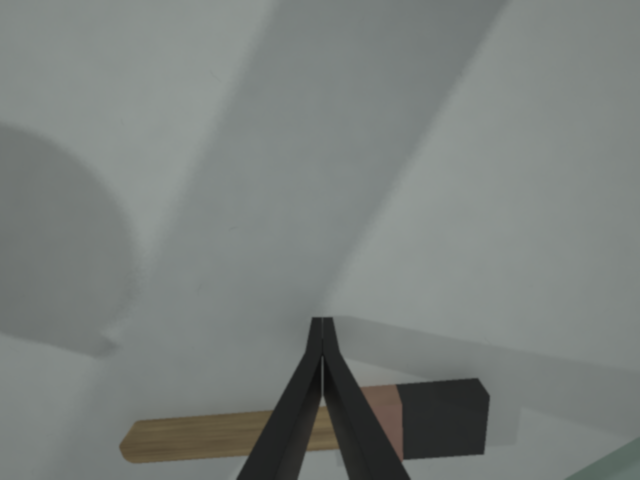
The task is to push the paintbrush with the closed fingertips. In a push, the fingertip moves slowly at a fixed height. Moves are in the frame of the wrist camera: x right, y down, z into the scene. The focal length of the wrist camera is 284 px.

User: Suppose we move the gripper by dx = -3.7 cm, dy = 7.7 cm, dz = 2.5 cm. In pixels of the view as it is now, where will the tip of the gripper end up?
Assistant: (258, 452)

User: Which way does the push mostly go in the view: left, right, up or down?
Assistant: down

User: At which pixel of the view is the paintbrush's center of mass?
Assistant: (335, 427)

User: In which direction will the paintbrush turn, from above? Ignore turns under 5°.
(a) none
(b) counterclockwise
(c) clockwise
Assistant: b
